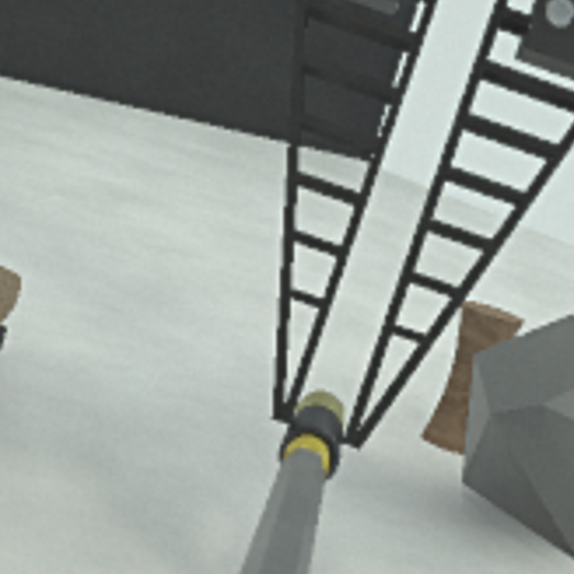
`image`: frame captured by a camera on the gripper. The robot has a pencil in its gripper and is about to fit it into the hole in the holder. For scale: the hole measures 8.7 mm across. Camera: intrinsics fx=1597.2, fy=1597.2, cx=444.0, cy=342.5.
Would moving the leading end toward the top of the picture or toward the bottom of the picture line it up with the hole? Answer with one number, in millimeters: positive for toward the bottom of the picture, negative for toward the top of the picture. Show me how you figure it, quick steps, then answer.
Leading end at [307, 456], hole at [309, 456]
Gap along the axis ≈ 11.0 mm
Pushed straight in, it lands at [309, 448]
Its miss has a component of 7.9 px toward the top of the picture
Scale that way ≈ 5.51 px/mm
Offset = 7.9 / 5.51 = 1.4 mm
=> 1.4
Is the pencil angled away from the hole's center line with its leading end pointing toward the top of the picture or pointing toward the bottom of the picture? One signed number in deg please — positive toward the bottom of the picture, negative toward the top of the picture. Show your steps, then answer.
Leading end at [307, 456]
50 mm back along its center line: [293, 506]
If it were straight, that would be at [293, 506]
The difference has a component of 0.0 px toward the top of the picture
At about 6.97 px/mm, that's 0.0 / 6.97 = 0.0 mm
Its tail end leans asin(0.0 / 50) = 0° that way
=> 0
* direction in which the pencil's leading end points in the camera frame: [-0.05, -0.07, 1.00]
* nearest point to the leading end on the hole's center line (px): [307, 465]
